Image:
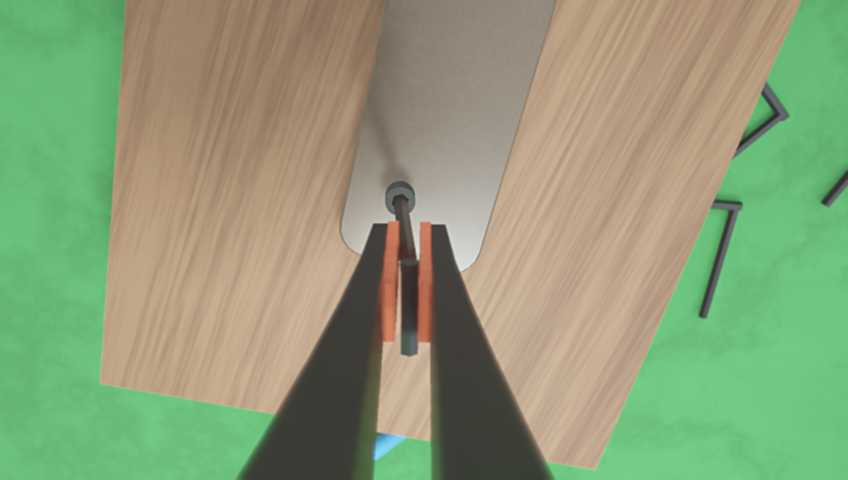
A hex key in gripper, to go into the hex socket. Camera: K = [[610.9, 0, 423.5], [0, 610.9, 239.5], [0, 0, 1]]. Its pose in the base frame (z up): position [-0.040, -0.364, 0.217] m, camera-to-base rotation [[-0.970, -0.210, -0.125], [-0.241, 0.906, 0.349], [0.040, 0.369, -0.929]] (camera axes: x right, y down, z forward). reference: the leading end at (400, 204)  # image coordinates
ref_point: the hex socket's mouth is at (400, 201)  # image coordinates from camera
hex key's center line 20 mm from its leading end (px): (404, 232)
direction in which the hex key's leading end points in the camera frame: [-0.07, -0.32, 0.95]
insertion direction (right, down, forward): [-0.04, -0.37, 0.93]
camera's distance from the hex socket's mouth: 14.1 cm
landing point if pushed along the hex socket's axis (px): (400, 198)
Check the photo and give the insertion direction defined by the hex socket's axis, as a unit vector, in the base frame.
[0.00, 0.00, -1.00]
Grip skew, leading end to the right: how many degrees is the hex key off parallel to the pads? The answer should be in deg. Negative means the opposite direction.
-4
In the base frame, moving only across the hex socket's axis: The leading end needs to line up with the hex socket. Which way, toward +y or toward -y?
+y
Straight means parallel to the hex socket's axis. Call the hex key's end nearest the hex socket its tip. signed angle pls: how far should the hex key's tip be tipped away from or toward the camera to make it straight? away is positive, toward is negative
-3°
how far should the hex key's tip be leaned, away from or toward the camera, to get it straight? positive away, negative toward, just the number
-3°
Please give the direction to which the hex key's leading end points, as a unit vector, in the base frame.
[0.02, 0.06, -1.00]
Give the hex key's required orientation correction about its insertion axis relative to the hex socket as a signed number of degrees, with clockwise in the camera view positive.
13°
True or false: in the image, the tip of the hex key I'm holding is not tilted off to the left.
False
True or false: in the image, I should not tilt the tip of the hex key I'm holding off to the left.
True
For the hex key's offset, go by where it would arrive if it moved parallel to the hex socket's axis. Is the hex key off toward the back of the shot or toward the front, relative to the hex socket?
Toward the front
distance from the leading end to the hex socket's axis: 0.9 mm
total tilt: 4 degrees
